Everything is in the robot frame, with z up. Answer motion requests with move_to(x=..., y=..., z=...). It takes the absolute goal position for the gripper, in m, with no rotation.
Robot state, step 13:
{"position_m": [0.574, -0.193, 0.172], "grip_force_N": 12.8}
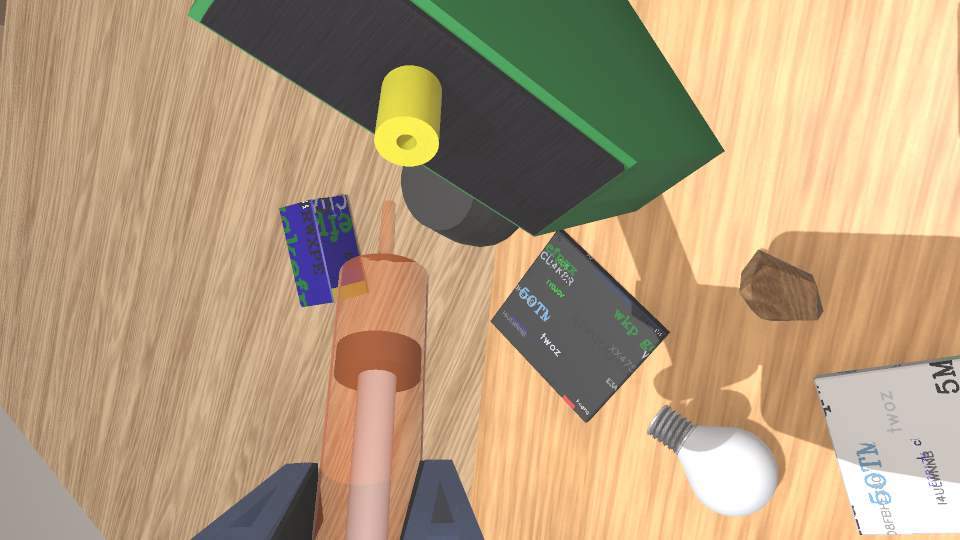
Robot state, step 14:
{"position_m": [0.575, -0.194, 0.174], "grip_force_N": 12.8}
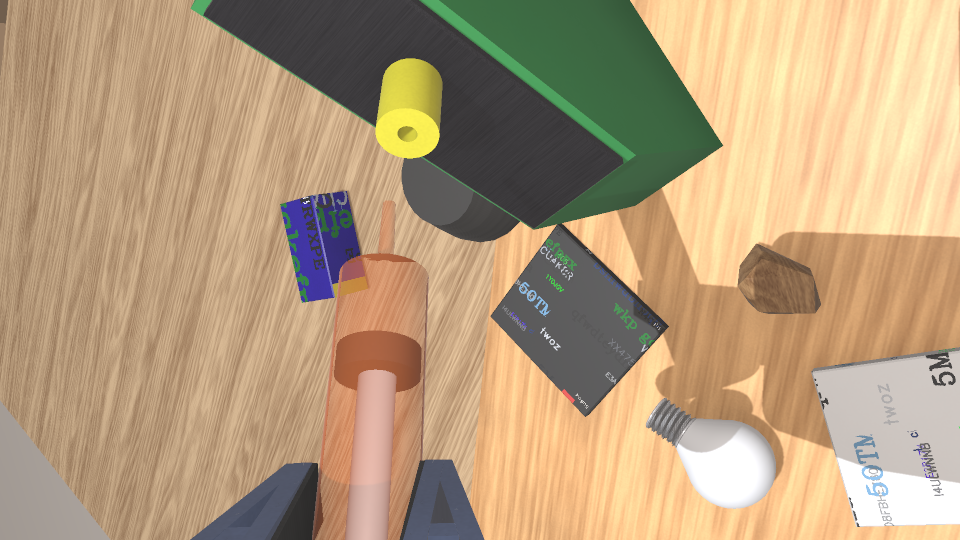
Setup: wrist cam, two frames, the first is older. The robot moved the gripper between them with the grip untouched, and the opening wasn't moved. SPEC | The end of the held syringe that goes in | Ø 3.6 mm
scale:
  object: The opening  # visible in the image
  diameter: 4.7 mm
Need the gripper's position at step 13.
[0.574, -0.193, 0.172]
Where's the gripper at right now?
[0.575, -0.194, 0.174]
